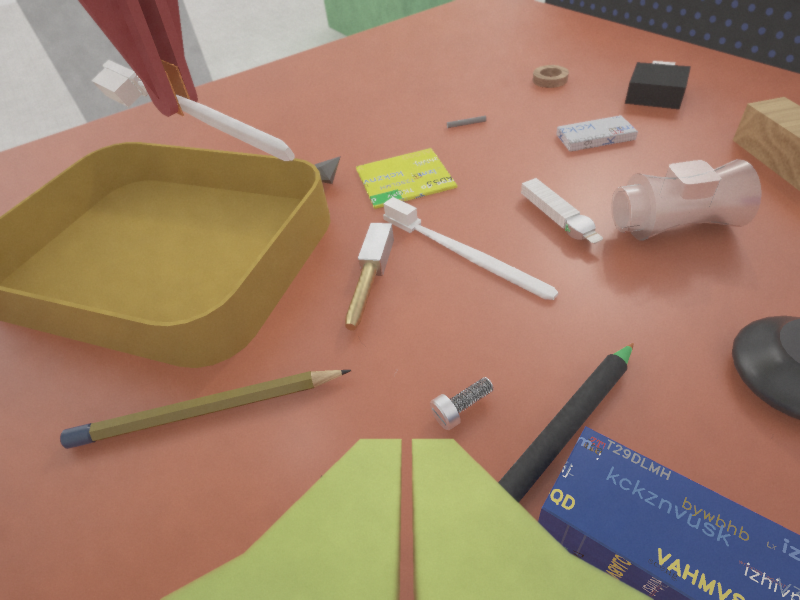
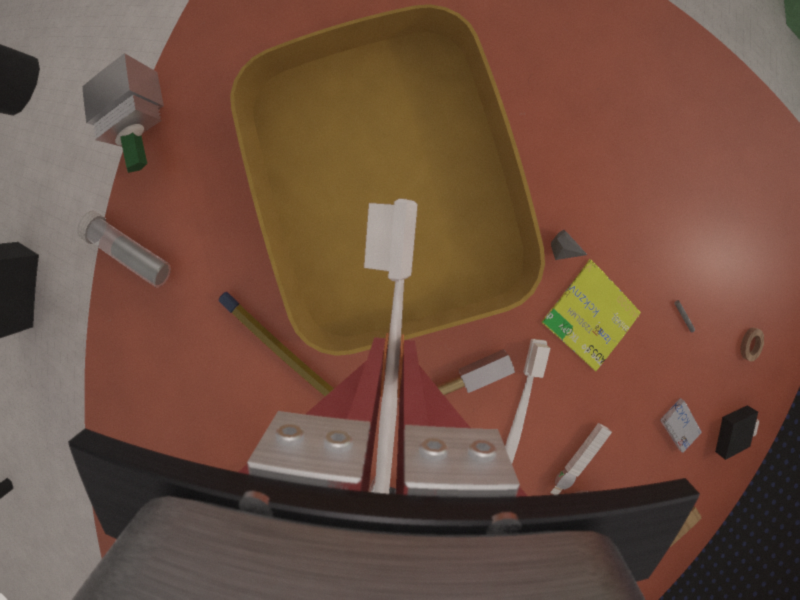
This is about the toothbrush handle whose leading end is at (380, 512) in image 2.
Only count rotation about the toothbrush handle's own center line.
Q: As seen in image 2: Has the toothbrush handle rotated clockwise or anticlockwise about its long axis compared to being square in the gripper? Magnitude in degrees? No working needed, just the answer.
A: Clockwise, 19°
